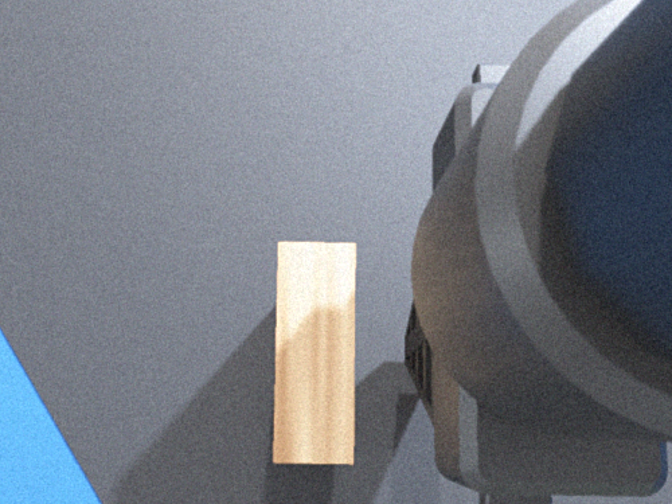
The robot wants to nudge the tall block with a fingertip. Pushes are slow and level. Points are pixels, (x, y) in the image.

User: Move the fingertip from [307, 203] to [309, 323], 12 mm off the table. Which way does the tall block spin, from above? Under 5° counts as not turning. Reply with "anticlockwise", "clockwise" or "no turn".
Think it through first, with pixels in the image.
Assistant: In the image, it goes mostly down.
The center of mass is at [311, 362]. Projected to the push's height, it's at [310, 368].
The push's line passes through the center of mass.
Pushing down, through the center of mass, slides it with almost no turn.
Answer: no turn
